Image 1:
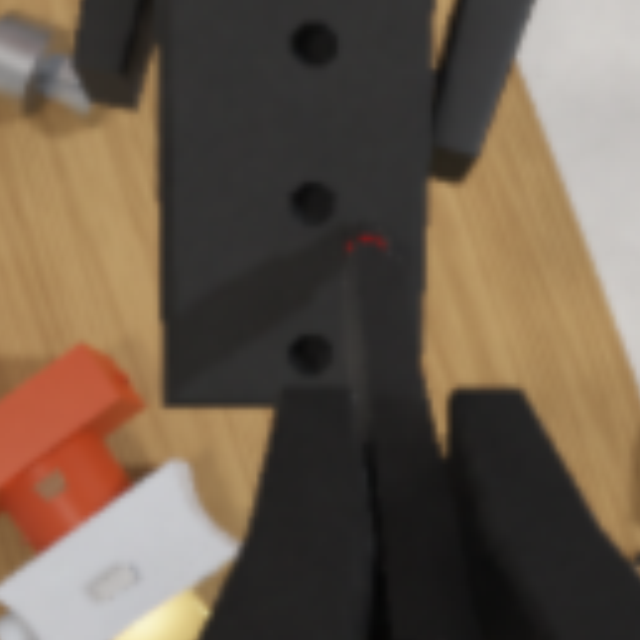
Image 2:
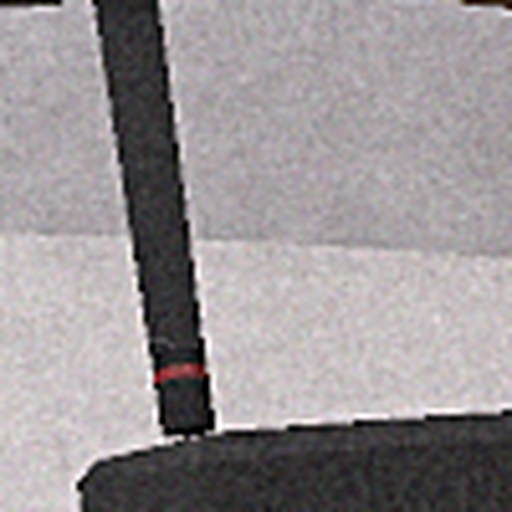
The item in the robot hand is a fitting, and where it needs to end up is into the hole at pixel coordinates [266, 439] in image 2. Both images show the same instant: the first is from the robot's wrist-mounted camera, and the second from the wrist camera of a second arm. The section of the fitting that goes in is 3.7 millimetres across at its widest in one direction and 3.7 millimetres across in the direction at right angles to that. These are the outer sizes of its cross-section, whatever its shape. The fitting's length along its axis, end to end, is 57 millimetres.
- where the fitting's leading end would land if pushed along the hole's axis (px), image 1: (364, 236)
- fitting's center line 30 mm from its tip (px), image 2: (130, 30)
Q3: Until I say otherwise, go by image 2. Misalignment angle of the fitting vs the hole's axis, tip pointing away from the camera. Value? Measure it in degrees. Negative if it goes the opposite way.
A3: -10
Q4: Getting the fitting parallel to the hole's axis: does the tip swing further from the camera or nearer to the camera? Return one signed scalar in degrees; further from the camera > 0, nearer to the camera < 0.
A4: +10
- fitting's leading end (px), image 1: (365, 239)
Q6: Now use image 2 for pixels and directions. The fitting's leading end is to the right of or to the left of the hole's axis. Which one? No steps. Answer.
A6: left
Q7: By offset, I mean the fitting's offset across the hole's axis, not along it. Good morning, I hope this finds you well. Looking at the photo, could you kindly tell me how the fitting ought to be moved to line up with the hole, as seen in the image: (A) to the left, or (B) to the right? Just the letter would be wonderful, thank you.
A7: B
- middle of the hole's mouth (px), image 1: (312, 203)
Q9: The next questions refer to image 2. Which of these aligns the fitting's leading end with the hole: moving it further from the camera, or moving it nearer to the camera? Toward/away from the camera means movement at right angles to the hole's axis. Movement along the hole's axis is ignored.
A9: nearer
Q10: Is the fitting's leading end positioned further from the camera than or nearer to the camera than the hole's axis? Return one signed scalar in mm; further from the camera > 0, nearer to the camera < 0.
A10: +1.8
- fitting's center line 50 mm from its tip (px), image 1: (414, 608)
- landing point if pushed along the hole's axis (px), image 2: (190, 446)
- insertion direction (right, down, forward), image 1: [-0.02, -0.44, 0.90]
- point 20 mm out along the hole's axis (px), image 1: (318, 270)
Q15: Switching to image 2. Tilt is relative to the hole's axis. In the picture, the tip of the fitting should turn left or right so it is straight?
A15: left
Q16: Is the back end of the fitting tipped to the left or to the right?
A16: left
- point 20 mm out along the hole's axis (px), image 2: (238, 142)
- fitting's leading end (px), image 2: (189, 431)
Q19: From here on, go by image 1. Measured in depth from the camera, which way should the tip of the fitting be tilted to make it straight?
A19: Away from the camera
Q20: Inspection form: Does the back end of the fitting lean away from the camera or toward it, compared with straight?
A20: The back end leans 10° away from the camera.
